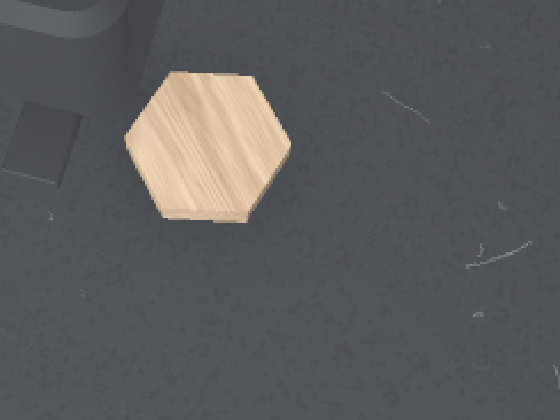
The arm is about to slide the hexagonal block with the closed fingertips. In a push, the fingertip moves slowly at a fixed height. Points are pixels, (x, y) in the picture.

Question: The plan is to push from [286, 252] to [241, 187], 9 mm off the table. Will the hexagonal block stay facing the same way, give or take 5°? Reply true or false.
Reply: true
